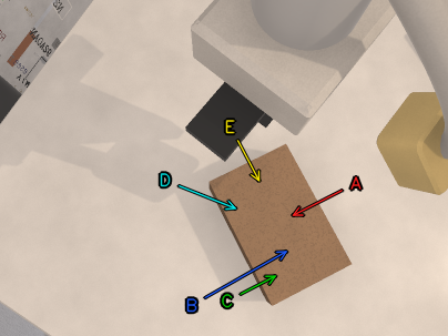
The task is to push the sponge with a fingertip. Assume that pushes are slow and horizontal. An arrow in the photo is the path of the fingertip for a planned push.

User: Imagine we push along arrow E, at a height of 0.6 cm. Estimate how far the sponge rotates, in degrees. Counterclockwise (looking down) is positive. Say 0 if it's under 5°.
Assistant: 0
